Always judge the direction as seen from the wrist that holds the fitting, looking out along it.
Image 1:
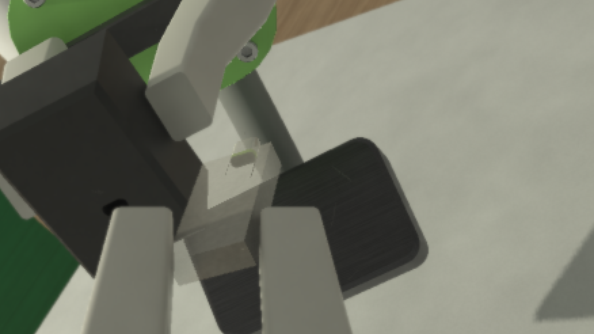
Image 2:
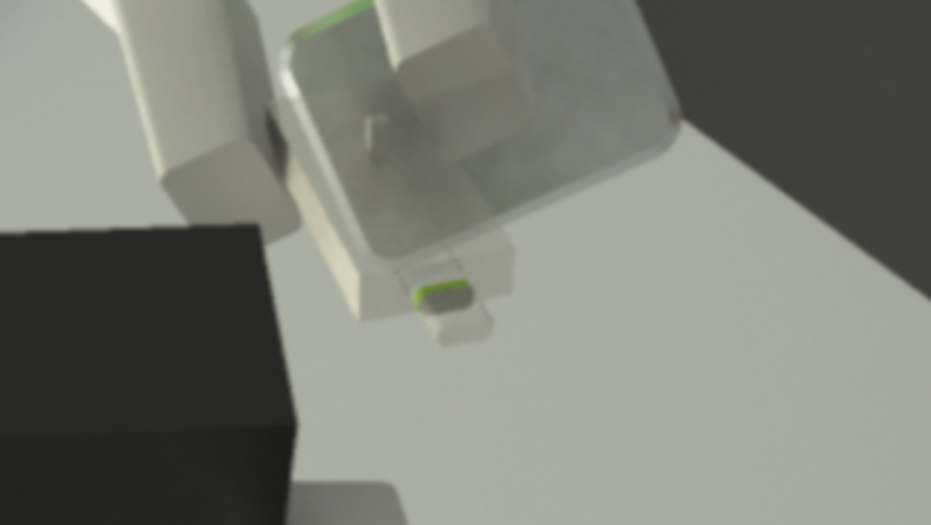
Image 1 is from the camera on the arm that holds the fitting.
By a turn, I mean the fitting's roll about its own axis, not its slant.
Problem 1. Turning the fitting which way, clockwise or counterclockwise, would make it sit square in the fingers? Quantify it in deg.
25 degrees clockwise
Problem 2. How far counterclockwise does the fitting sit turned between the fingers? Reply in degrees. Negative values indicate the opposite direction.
25
